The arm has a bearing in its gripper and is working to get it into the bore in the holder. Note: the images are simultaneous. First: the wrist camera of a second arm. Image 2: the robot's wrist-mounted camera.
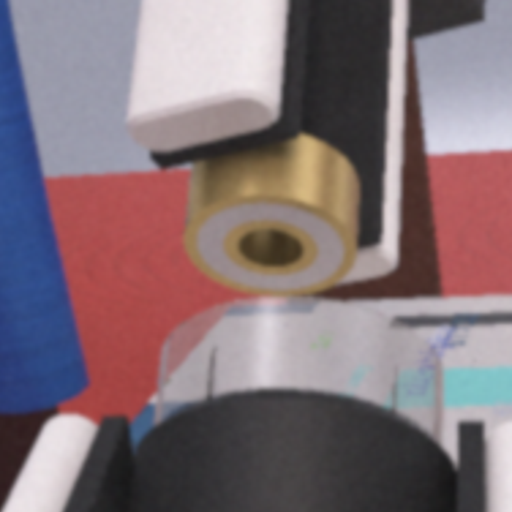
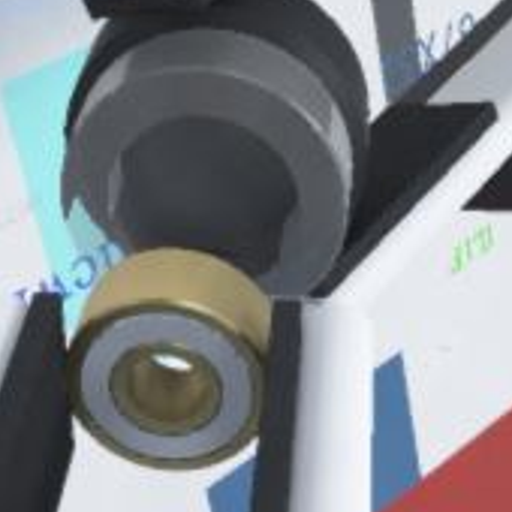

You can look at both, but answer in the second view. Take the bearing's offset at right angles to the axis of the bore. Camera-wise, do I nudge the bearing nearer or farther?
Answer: nearer
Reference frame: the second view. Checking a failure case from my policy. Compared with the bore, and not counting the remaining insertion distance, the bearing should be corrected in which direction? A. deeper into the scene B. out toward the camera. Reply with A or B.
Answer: B
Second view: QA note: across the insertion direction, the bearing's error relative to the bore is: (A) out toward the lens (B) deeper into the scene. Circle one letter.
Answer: B
